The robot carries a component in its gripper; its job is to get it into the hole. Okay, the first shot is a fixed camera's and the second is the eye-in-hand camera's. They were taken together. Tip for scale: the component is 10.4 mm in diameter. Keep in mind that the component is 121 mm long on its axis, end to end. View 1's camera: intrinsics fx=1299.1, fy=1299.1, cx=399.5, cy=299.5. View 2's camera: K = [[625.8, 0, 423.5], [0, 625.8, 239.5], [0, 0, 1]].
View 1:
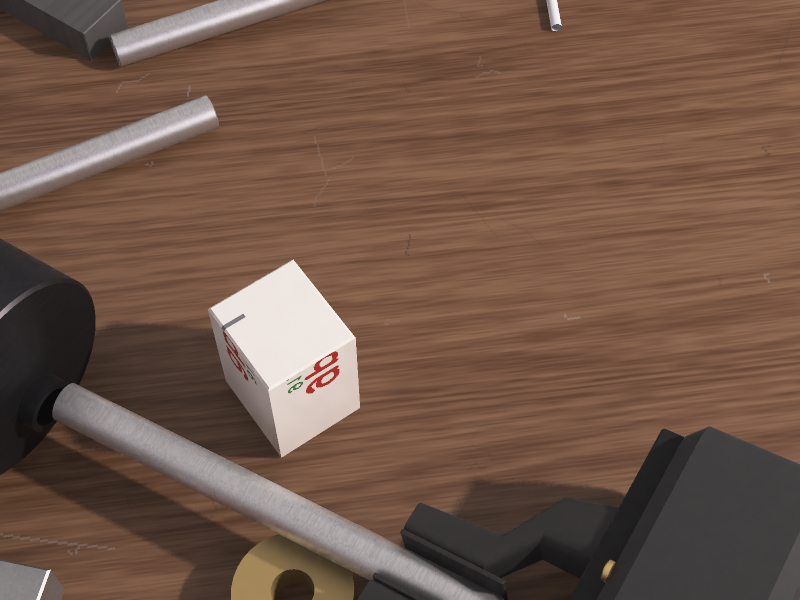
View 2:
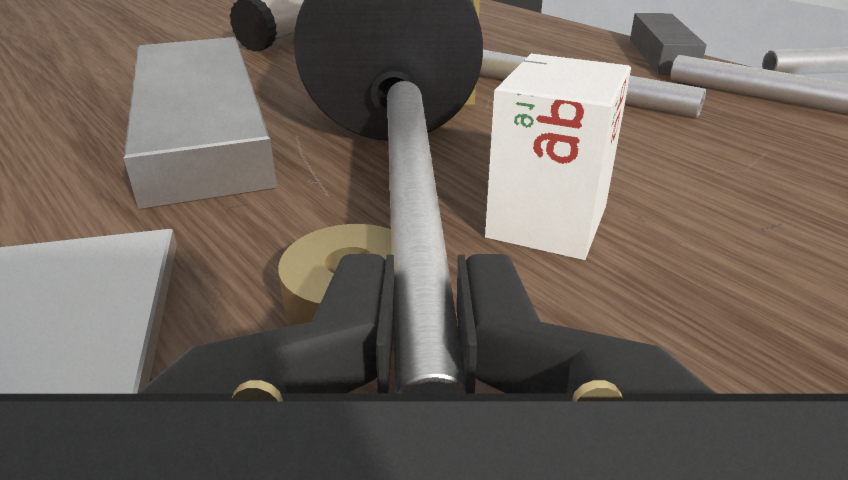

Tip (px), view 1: (65, 401)
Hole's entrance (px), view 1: (51, 407)
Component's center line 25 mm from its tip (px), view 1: (147, 443)
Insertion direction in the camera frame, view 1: [-0.86, -0.44, 0.27]
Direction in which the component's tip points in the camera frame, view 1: [-0.89, -0.40, 0.24]
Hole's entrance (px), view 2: (394, 94)
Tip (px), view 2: (404, 97)
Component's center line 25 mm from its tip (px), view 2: (407, 131)
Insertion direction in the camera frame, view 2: [0.00, -0.55, 0.84]
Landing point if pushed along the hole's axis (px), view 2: (404, 95)
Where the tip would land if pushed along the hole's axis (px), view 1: (59, 398)

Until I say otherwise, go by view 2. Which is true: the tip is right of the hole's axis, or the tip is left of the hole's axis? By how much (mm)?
3.1 mm right

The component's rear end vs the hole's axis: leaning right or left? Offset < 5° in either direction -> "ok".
ok

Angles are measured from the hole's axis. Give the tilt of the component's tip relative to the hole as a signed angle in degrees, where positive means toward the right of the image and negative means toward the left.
-3°

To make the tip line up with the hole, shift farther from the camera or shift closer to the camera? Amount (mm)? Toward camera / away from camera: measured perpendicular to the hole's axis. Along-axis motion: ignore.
0.1 mm closer

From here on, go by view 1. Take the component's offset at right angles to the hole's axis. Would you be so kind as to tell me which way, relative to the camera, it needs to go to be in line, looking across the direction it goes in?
Toward the camera

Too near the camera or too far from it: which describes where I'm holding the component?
Too far from it.
